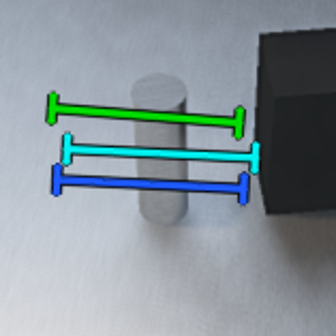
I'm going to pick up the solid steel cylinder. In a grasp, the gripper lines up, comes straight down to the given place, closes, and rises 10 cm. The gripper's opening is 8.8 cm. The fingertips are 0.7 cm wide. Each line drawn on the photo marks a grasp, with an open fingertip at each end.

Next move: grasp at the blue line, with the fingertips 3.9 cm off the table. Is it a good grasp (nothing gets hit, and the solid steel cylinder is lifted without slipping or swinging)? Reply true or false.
false
